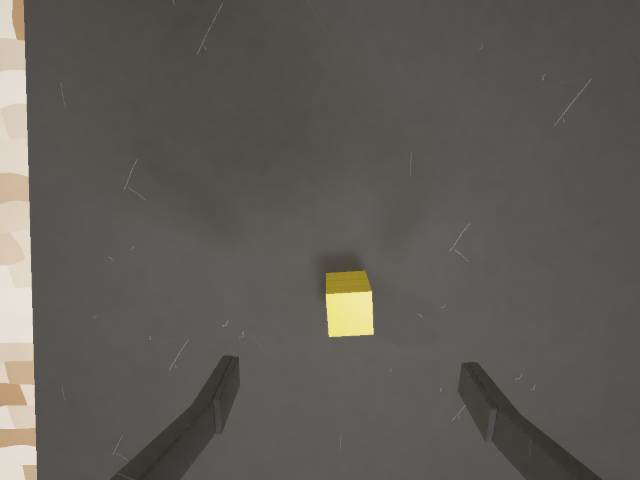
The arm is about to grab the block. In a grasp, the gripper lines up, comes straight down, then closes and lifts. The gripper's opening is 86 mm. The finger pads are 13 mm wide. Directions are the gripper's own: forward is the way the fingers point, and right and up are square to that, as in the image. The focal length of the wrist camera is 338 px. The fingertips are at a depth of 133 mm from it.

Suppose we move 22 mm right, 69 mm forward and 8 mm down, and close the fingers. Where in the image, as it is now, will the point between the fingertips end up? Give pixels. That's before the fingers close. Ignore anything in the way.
(378, 313)

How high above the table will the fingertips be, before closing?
16 mm

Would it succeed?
Yes

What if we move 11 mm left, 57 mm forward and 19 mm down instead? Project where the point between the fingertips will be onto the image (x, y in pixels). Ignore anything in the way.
(323, 339)

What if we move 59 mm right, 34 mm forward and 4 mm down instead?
(464, 339)
